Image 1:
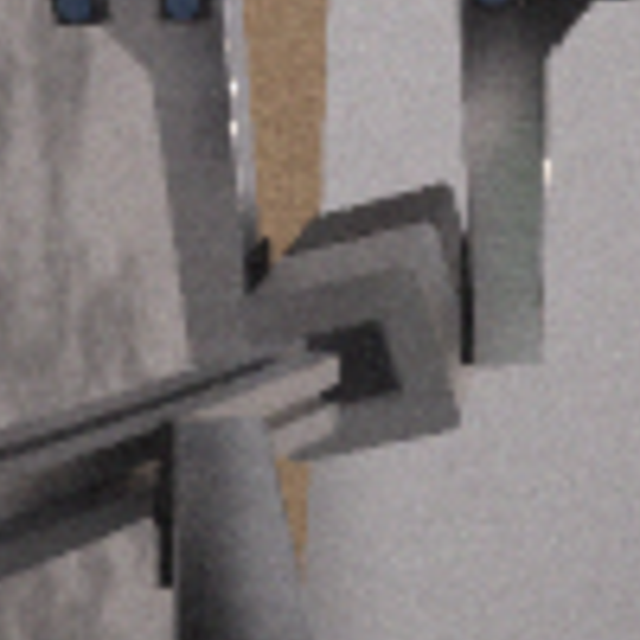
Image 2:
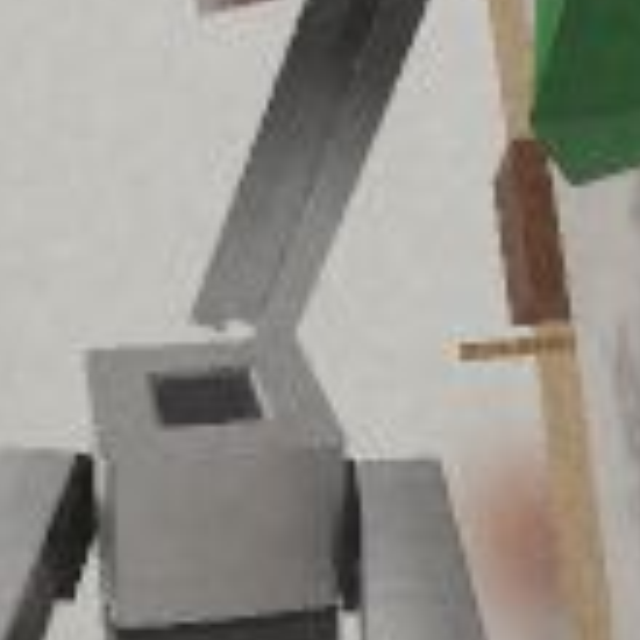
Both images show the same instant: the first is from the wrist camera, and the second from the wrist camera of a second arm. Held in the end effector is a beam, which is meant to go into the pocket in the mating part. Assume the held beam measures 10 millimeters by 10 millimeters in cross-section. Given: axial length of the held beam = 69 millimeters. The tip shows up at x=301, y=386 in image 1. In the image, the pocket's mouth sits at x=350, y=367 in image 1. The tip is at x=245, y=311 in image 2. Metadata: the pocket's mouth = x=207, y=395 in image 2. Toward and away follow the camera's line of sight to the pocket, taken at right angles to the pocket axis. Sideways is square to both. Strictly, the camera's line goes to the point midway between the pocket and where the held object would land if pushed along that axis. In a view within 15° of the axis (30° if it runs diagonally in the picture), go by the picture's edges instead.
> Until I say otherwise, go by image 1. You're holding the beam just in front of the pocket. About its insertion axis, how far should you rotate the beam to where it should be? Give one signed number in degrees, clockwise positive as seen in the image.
-18.5°

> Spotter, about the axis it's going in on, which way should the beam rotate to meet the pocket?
Counterclockwise

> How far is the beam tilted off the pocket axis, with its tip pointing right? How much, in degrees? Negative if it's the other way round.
+19.5

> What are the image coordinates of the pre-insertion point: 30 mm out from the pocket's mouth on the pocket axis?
x=302, y=461

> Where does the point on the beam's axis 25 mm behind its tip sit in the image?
x=185, y=433

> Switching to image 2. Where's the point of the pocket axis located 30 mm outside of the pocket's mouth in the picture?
x=203, y=128

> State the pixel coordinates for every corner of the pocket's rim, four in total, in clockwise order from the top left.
x=150, y=375, x=247, y=367, x=267, y=416, x=163, y=424

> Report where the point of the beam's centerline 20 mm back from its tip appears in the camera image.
x=308, y=146

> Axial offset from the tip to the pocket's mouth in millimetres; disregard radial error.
11 mm

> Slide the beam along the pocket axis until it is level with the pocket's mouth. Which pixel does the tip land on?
x=245, y=404

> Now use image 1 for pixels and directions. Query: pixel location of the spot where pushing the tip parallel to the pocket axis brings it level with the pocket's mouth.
x=318, y=355

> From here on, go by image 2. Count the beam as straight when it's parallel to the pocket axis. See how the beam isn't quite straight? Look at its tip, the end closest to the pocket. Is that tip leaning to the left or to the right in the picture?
Left

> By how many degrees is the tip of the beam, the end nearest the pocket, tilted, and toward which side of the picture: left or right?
17.2° to the left
